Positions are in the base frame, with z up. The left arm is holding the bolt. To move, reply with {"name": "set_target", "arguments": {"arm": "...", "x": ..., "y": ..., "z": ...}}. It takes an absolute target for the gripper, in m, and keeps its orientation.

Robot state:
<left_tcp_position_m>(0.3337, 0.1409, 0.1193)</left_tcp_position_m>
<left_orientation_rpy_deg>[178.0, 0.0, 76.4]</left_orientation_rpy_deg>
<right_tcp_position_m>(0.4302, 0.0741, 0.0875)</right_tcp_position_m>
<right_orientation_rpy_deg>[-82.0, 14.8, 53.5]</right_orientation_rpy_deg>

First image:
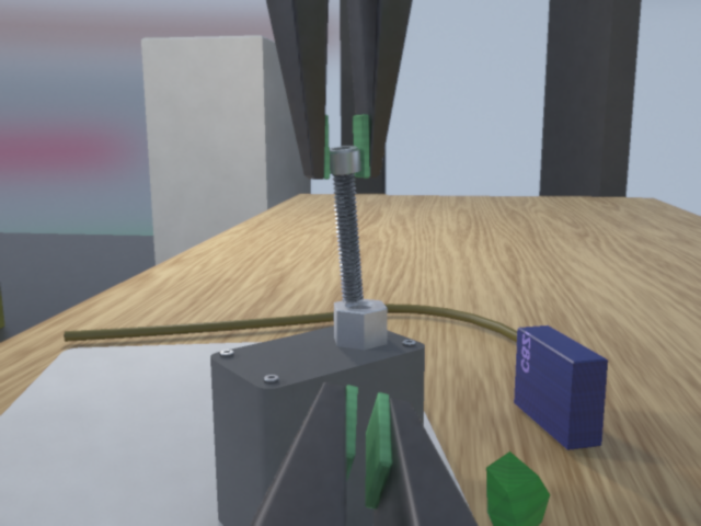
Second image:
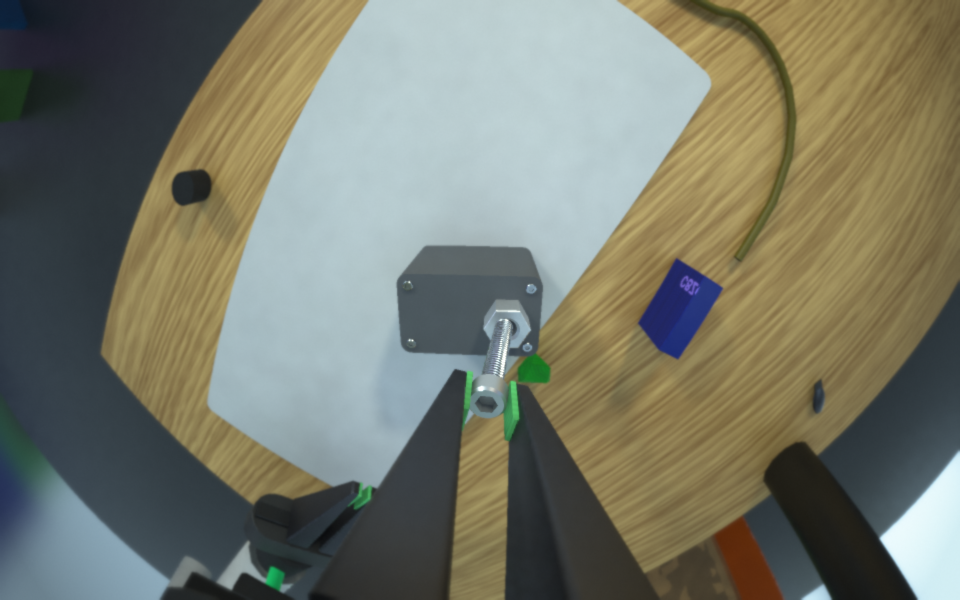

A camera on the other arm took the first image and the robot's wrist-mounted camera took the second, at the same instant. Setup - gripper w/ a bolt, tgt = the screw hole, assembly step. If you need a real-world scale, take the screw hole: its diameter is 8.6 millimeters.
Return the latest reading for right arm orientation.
[-82.0, 14.8, 53.5]
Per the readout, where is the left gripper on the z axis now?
0.1193 m
